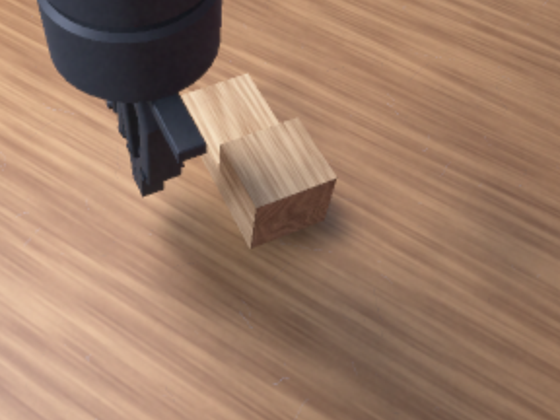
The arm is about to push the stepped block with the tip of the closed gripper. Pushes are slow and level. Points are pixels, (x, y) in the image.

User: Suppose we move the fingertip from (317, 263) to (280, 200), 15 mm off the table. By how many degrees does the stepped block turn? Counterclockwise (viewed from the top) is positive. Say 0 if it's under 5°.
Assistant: 0
